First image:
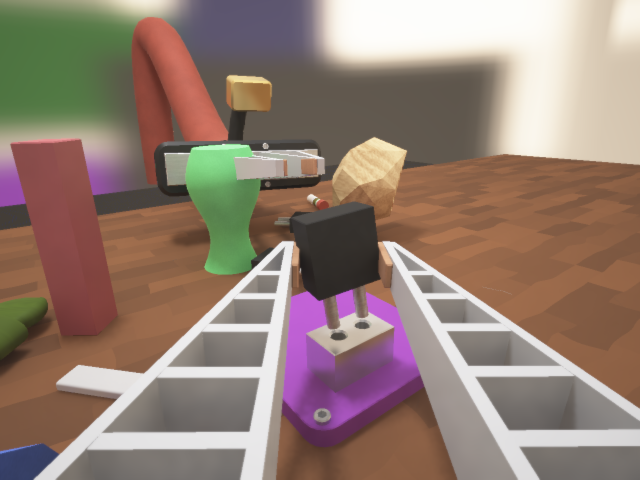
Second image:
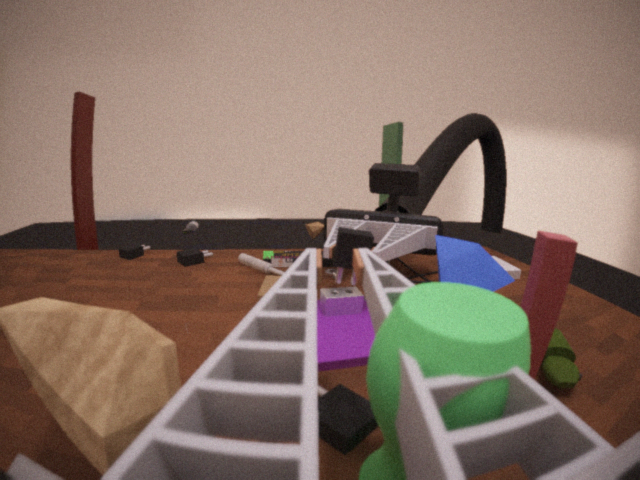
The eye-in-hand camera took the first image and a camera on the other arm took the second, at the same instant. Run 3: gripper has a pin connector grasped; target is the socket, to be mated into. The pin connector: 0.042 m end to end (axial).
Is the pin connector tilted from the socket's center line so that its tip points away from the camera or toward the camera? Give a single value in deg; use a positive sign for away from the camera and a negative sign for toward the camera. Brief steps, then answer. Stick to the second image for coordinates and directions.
If it were straight, the pin connector would be seen about 68° from end-on
It's seen about 65° from end-on
Its upper end leans 68 - 65 = 3° toward the camera, so its tip points away from the camera
Answer: 3

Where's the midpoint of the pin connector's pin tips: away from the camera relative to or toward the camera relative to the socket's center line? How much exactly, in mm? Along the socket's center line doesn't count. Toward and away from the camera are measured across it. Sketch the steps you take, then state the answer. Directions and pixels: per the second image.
The second image: tip at (345, 282), socket at (342, 291)
The first image: tip at (348, 320), socket at (350, 329)
Let g be the gap along the axis, d the offset away from the second image's camera, and s the offset to the right in the second image
s ≈ 2.3 mm
In the second image it looks 7.1 mm out along the axis: 0.92 g + 0.4 d = 7.1
In the first image it looks 3.2 mm out along the axis: 0.84 g - 0.5 d - 0.2 s = 3.2
Solving: g = 6.3 mm, d = 3.3 mm
Answer: Away, 3.3 mm

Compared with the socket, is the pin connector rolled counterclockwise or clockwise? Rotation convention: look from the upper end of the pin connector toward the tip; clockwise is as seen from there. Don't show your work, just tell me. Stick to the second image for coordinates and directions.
Clockwise

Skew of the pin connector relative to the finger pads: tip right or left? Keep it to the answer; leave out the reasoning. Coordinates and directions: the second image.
Left

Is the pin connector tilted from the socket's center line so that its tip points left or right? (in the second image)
Left

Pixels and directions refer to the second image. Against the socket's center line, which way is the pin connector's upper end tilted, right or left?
Right

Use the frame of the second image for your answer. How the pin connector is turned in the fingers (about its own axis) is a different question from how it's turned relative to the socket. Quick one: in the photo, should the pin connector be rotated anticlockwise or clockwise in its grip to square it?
It should be rotated clockwise in its grip.

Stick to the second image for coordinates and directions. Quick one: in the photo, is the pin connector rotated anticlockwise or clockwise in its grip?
It's rotated anticlockwise in its grip.
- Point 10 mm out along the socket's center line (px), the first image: (350, 306)
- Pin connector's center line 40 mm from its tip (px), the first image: (332, 216)
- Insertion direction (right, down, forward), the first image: [0.03, 0.95, 0.30]
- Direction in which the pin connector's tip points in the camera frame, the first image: [0.16, 0.95, 0.28]
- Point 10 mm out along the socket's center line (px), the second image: (342, 279)
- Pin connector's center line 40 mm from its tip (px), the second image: (355, 233)
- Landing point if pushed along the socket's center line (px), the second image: (345, 290)
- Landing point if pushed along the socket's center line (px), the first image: (348, 335)
